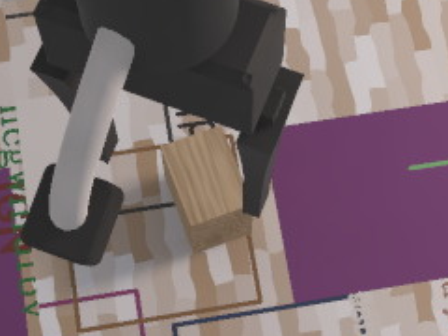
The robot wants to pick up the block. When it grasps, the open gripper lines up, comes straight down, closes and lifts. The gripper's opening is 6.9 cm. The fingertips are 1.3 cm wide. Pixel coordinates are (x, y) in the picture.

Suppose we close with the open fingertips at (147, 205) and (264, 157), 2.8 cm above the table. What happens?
It's held firmly, and lifts cleanly.
